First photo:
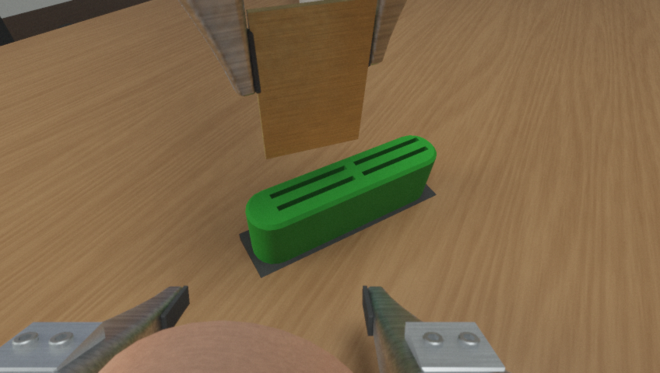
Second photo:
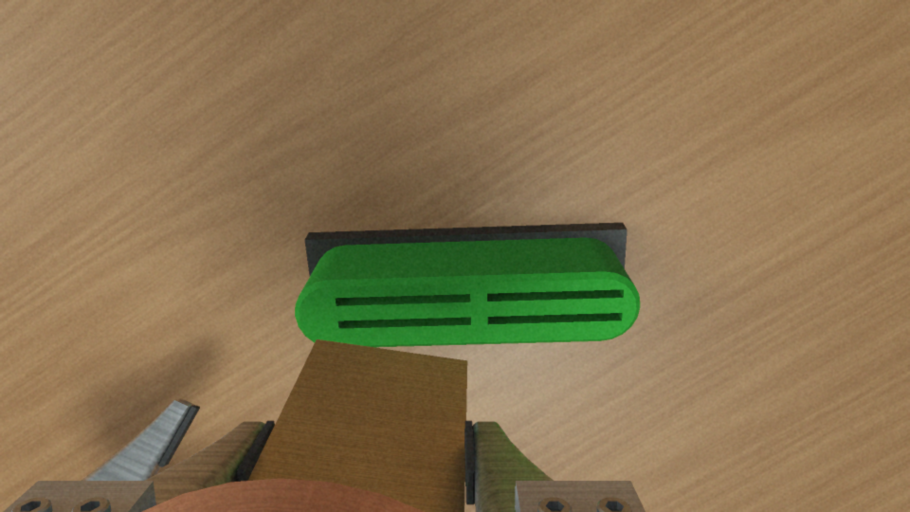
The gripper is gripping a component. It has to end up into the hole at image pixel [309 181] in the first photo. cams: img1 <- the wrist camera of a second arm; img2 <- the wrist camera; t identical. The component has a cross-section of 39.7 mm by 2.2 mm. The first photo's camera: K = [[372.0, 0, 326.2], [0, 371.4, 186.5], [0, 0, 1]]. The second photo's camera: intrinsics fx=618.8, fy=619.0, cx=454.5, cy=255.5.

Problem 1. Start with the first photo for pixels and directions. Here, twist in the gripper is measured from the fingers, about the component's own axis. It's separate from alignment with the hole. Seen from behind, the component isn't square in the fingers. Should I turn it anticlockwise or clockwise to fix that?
anticlockwise
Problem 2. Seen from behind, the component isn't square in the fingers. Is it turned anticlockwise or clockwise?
clockwise
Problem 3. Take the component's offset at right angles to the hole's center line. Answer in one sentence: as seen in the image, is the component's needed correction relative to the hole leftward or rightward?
Its needed correction is leftward.
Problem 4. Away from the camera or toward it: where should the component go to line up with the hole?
Away from it
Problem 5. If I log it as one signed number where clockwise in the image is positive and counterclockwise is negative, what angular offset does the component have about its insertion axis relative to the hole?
11°
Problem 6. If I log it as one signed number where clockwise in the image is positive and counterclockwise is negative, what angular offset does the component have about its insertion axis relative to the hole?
11°
